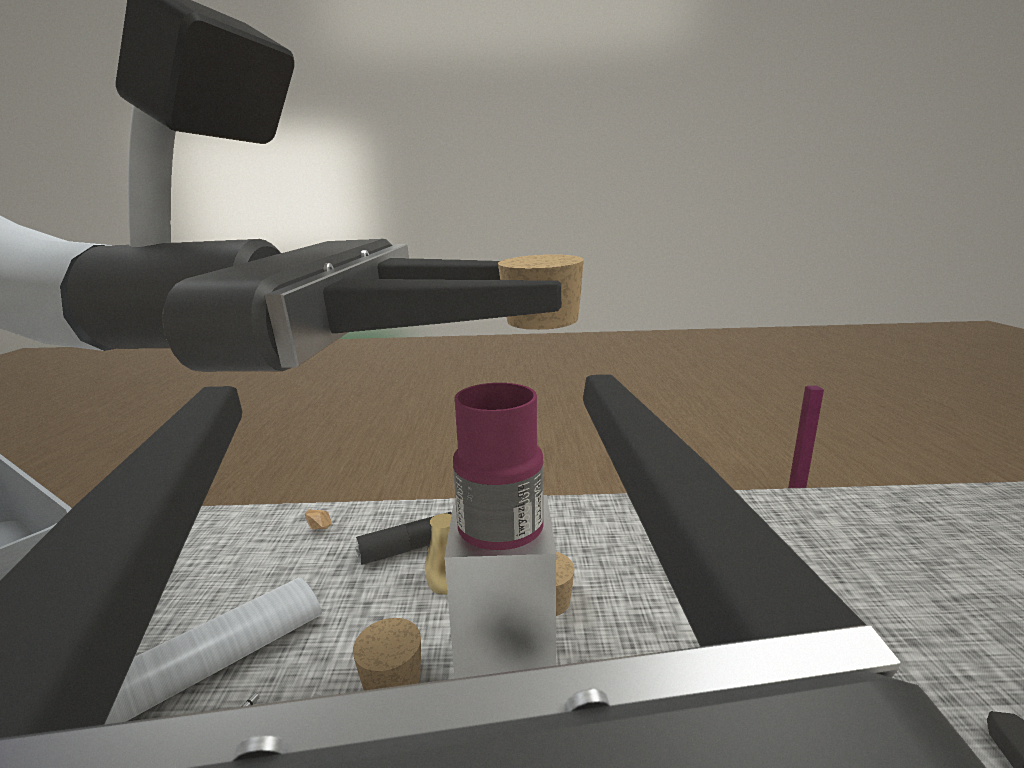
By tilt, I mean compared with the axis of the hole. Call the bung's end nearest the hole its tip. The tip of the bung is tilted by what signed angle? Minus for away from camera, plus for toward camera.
-3°

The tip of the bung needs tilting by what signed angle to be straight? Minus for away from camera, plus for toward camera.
+3°

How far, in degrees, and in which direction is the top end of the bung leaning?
2° to the left

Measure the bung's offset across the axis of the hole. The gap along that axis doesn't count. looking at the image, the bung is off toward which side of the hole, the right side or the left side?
the right side

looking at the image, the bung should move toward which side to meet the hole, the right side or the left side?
the left side

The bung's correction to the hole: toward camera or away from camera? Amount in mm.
Toward camera, 3.9 mm.

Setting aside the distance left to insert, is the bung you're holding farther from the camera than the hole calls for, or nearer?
Farther
